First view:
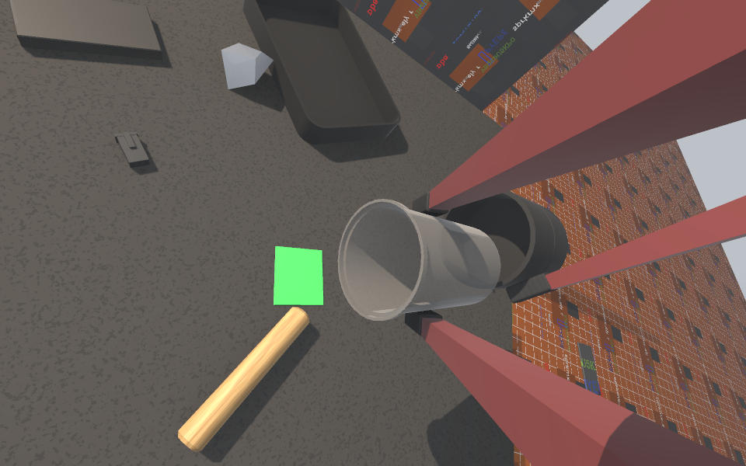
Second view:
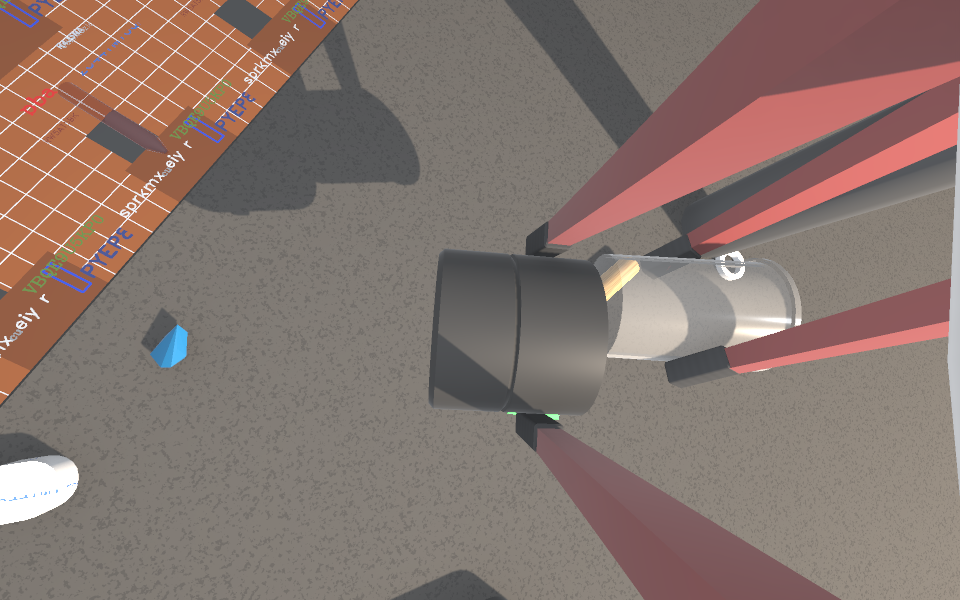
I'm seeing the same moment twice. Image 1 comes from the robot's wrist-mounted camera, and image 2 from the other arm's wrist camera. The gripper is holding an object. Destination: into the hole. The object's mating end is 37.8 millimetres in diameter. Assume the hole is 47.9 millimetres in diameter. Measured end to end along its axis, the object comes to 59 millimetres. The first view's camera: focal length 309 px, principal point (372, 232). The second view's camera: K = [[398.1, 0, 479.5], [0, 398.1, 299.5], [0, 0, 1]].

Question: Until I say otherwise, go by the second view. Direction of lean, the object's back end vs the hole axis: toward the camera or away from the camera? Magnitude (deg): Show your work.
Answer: Leading end at (600, 305)
50 mm back along its center line: (729, 313)
If it were straight, that would be at (727, 314)
The difference has a component of 1.5 px toward the camera
At about 1.87 px/mm, that's 1.5 / 1.87 = 0.8 mm
Its back end leans asin(0.8 / 50) = 1° that way, so its leading end points away from the camera
Answer: Toward, 1°

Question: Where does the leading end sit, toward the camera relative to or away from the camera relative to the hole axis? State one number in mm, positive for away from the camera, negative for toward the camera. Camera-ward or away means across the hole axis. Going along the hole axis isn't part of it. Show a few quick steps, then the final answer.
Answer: The second view: leading end at (600, 305), hole at (576, 336)
The first view: leading end at (462, 265), hole at (480, 236)
Let g be the gap along the axis, d the offset away from the second view's camera, and s the offset downward in the second view
s ≈ -11.7 mm
In the second view it looks 8.0 mm out along the axis: 0.95 g - 0.32 d - 0.01 s = 8.0
In the first view it looks 5.5 mm out along the axis: 0.48 g + 0.67 d + 0.56 s = 5.5
Solving: g = 11.6 mm, d = 9.7 mm
Answer: 9.7

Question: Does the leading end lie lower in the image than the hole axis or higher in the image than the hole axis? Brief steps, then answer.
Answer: Leading end at (600, 305), hole at (576, 336)
Gap along the axis ≈ 11.6 mm
Pushed straight in, it lands at (570, 302)
Its miss has a component of 32.9 px up in the image
Scale that way ≈ 2.82 px/mm
Offset = 32.9 / 2.82 = 11.7 mm
Answer: Higher

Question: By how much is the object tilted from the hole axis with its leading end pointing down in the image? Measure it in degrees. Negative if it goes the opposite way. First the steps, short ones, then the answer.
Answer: Leading end at (600, 305)
50 mm back along its center line: (729, 313)
If it were straight, that would be at (727, 314)
The difference has a component of 1.2 px up in the image
At about 2.63 px/mm, that's 1.2 / 2.63 = 0.5 mm
Its back end leans asin(0.5 / 50) = 1° that way, so its leading end points down in the image
Answer: 1
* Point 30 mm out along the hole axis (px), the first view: (447, 229)
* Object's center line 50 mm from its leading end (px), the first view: (392, 259)
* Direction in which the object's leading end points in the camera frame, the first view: [0.72, 0.11, 0.69]
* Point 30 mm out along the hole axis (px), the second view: (660, 341)
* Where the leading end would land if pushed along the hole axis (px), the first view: (474, 265)

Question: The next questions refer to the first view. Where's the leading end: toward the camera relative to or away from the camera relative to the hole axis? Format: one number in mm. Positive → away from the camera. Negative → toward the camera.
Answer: 1.4

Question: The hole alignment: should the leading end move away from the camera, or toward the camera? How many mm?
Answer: Toward, 1.4 mm

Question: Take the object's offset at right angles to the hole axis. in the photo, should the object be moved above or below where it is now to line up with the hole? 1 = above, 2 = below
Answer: 1

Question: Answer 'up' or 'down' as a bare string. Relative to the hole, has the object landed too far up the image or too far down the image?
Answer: down
